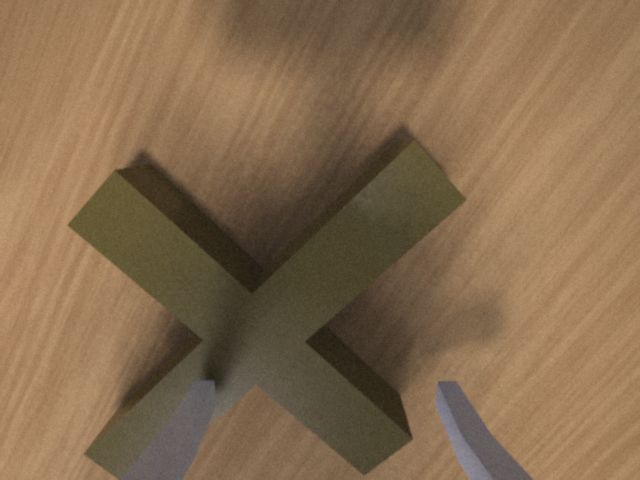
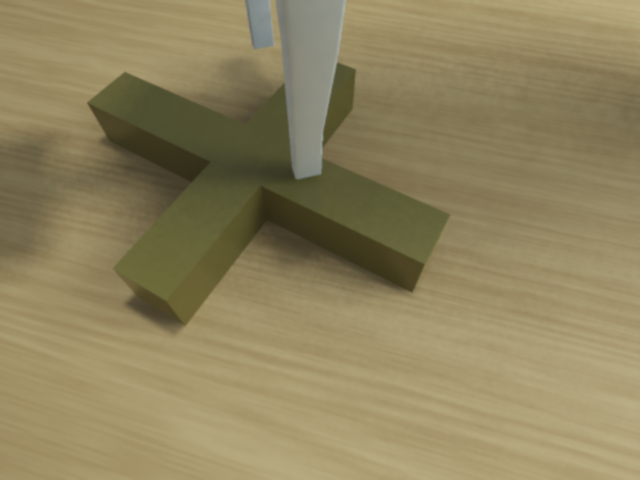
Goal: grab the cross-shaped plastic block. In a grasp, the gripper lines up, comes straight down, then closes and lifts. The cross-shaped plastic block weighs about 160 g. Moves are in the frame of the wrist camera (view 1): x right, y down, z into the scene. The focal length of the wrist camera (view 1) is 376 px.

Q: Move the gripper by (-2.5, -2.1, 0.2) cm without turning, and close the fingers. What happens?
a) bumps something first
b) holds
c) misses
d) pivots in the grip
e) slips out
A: b

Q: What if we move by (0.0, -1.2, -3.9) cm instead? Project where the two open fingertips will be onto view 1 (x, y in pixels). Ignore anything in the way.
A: (172, 411) and (485, 412)
